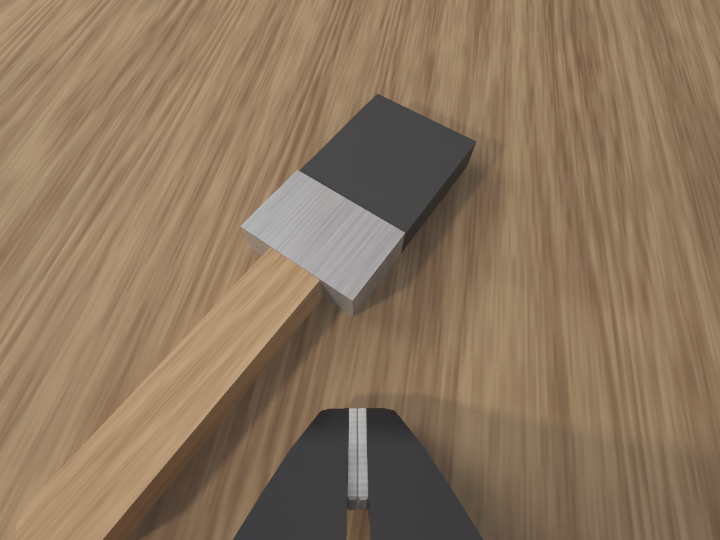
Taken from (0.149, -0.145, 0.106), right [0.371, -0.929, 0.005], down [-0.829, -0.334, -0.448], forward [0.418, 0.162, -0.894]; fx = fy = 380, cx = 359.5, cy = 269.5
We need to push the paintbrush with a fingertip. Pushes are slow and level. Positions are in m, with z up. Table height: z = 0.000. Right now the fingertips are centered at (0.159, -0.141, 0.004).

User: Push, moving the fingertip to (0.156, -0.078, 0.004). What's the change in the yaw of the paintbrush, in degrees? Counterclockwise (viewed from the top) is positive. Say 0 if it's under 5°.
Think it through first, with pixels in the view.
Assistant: The push goes from (357, 413) to (141, 332).
In the view, it goes mostly left.
The center of mass is at (309, 258).
The push's line passes below the center of mass.
Pushing left, below the center of mass, turns it clockwise.
Answer: -26

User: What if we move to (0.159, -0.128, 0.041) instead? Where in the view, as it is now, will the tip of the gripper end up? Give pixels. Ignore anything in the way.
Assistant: (285, 359)

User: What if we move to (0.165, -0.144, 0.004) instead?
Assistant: (374, 394)
